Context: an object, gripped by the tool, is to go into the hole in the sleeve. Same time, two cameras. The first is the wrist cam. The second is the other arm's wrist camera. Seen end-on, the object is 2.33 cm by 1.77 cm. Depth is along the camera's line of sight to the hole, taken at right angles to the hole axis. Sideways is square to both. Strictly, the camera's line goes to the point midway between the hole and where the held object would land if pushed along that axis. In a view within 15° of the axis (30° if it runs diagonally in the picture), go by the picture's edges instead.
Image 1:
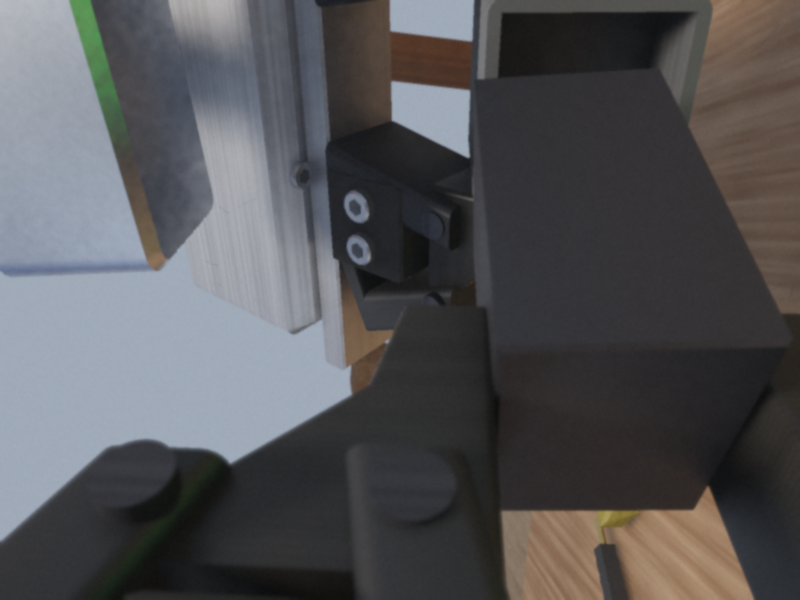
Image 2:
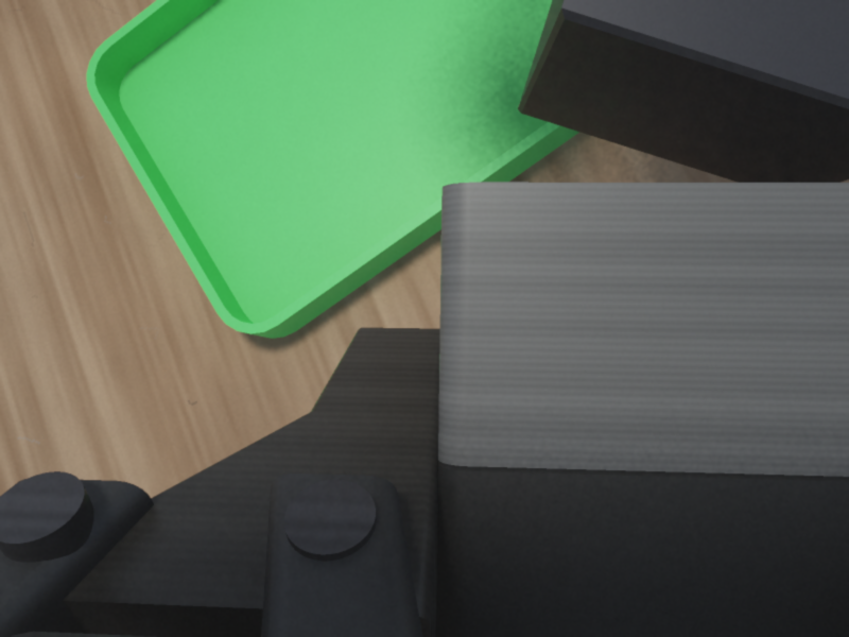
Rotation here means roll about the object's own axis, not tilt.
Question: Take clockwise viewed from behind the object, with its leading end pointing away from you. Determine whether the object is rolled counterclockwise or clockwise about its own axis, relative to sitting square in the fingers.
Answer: counterclockwise
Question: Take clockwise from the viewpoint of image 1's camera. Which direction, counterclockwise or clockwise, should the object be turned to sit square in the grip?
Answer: clockwise
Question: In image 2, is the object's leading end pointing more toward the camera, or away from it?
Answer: toward
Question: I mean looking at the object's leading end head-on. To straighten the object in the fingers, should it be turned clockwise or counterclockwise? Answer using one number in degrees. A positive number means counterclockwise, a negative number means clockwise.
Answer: 3
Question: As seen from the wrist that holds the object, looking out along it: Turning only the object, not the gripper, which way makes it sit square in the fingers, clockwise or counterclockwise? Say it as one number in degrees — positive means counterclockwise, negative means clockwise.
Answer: -3
